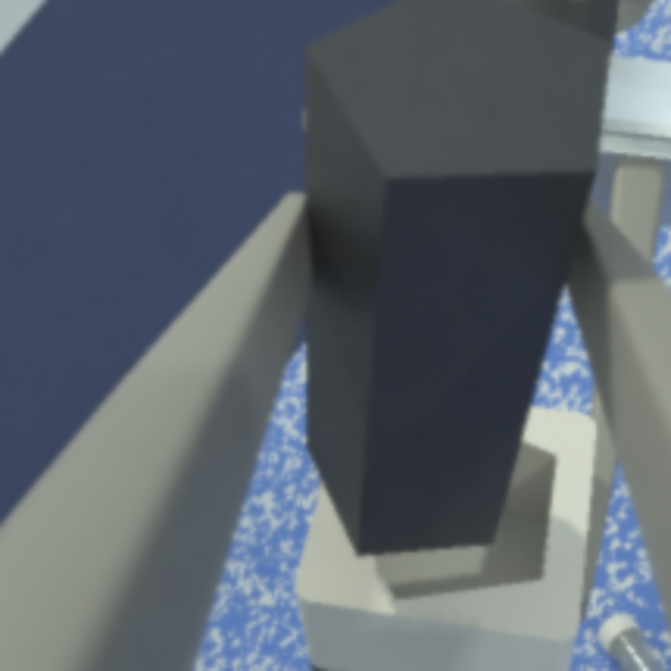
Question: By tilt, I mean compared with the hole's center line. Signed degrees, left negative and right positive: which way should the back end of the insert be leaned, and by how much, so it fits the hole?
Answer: -5°

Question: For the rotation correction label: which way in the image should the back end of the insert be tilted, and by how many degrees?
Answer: Left, 5°

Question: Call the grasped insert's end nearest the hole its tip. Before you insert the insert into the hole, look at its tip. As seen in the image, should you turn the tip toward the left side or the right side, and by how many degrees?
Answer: The right side, 5 degrees

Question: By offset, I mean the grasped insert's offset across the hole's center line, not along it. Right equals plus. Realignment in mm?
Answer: 7 mm

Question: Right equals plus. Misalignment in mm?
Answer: -7 mm

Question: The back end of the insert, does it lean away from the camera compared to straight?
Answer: No

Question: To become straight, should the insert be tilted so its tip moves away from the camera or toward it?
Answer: It should be tilted so its tip moves toward the camera.
